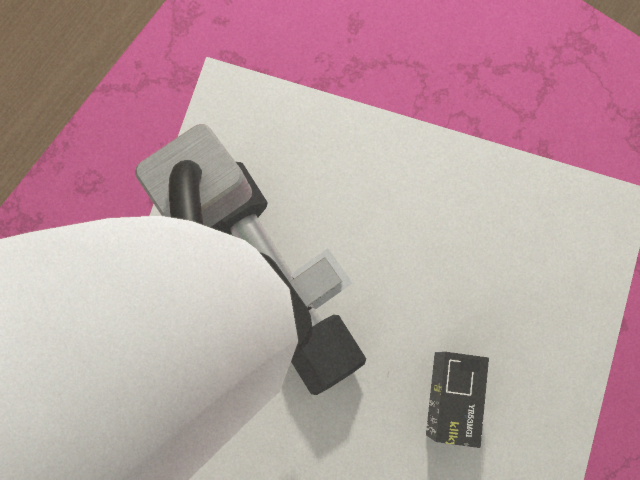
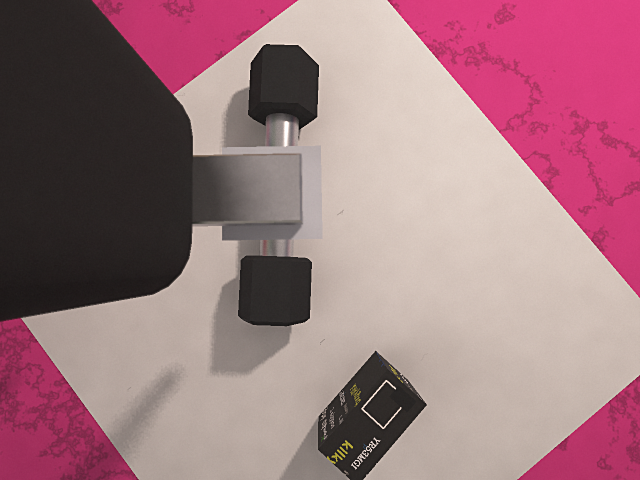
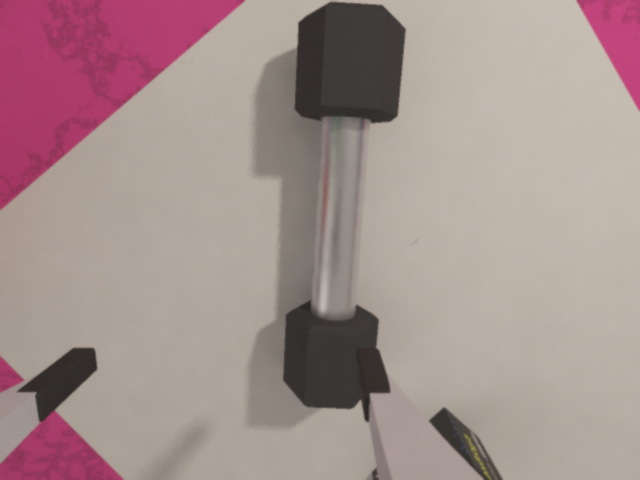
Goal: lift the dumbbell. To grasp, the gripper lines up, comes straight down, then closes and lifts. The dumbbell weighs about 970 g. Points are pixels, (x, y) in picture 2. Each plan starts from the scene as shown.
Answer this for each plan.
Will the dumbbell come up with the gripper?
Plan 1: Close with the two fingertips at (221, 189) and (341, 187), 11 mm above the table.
Yes
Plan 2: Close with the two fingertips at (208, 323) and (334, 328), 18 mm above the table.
No
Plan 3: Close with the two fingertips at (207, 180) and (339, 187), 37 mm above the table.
No
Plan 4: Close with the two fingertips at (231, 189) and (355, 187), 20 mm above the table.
Yes
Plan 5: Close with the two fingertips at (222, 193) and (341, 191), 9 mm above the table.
Yes
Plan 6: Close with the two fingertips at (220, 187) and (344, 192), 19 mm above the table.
Yes
